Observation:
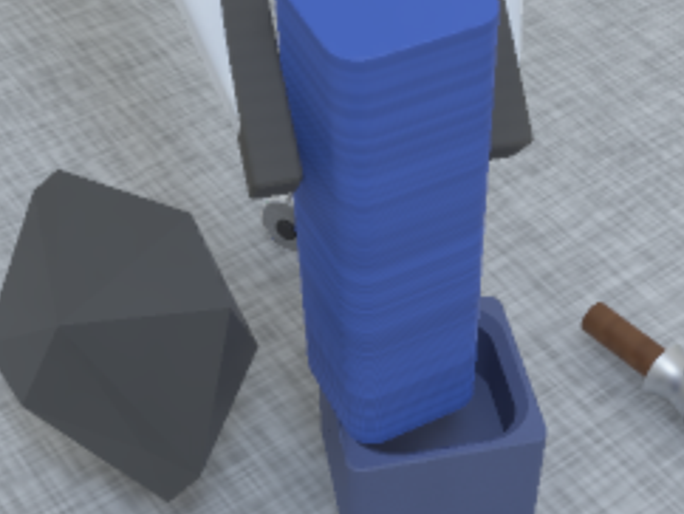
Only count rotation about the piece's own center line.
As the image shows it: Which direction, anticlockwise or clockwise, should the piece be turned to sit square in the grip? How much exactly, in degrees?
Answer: 12° clockwise

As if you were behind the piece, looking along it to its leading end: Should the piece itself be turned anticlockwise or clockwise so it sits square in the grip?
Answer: Clockwise

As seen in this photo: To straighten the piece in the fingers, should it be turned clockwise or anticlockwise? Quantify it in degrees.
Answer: 12° clockwise

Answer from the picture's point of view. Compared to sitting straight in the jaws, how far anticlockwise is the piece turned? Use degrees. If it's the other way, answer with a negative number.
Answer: +12
